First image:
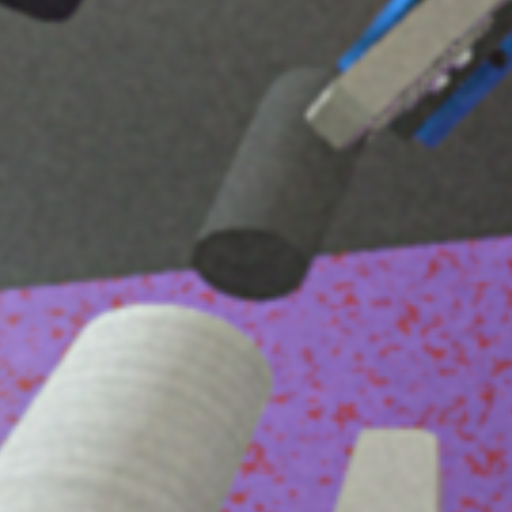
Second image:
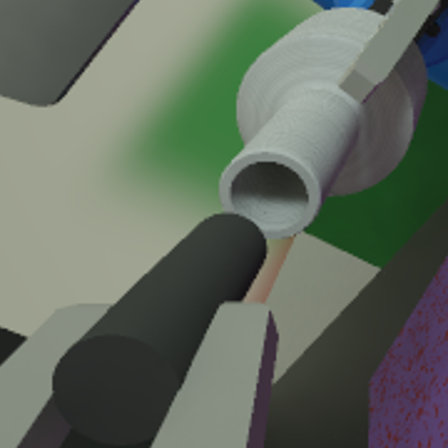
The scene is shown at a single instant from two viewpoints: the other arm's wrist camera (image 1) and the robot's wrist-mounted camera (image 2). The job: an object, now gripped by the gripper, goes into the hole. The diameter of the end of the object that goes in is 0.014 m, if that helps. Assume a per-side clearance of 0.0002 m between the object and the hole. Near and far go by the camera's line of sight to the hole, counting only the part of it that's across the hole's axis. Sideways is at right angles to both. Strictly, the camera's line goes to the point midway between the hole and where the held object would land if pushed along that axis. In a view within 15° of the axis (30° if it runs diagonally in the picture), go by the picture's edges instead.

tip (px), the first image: x=250, y=265
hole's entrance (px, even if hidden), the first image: x=177, y=366
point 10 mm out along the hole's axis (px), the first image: x=223, y=284
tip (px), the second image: x=229, y=247
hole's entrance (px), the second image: x=269, y=196
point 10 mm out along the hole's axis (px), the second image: x=244, y=231
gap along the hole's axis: 12.2 mm
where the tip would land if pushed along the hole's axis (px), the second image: x=261, y=202
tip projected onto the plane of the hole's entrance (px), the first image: x=197, y=364

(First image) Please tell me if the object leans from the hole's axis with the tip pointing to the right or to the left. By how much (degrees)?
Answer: right, 3°

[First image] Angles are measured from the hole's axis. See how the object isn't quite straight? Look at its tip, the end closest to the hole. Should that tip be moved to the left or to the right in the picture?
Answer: Left

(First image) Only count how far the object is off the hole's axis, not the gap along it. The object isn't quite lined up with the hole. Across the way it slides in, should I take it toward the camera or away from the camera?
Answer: away
